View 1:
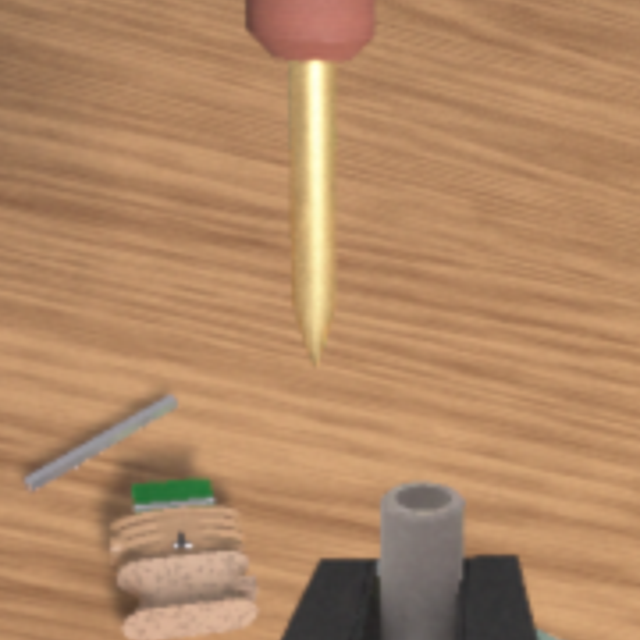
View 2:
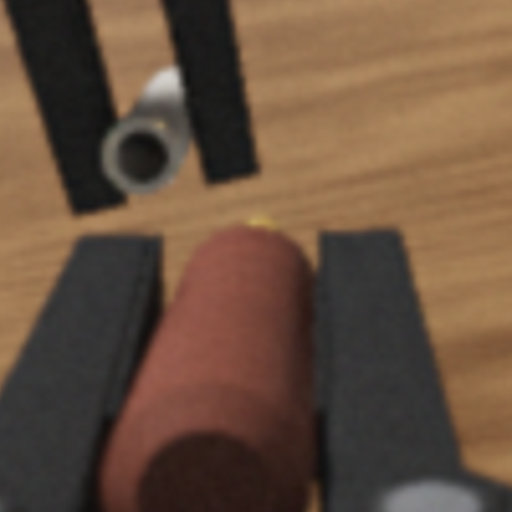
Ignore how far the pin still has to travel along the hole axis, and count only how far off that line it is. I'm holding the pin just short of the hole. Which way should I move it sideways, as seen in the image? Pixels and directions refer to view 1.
Right.

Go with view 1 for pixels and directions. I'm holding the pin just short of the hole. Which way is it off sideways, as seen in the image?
Left.

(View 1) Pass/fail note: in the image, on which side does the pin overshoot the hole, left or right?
Left

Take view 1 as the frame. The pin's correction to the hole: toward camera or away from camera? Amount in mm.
Toward camera, 9 mm.
